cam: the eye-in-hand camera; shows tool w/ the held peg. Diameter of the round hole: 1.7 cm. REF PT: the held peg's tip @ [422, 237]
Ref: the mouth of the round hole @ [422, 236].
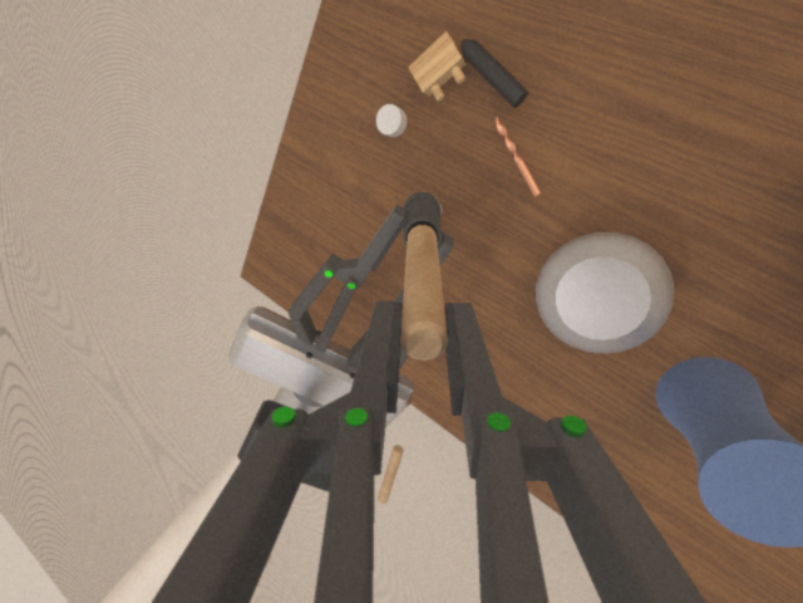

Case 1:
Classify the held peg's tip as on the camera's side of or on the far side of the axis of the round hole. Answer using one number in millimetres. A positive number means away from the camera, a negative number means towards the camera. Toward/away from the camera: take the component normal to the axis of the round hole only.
-3.4

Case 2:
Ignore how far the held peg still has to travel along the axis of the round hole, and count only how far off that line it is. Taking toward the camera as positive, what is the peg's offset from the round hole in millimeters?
3.4 mm

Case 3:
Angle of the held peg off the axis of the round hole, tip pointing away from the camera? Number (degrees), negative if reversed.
0

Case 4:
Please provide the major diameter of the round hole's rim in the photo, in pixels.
32 px

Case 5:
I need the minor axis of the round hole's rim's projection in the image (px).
31 px

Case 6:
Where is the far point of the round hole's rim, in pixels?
[422, 251]

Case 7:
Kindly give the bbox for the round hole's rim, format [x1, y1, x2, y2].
[406, 220, 438, 251]

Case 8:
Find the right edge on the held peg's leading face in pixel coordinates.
[432, 237]

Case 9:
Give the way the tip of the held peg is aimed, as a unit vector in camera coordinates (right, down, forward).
[0.04, -0.50, 0.86]

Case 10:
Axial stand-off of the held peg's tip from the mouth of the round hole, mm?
11.0 mm

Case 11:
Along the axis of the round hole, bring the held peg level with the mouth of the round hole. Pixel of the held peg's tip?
[421, 230]

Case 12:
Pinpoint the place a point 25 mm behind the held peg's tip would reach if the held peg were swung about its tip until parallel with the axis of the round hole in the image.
[422, 258]
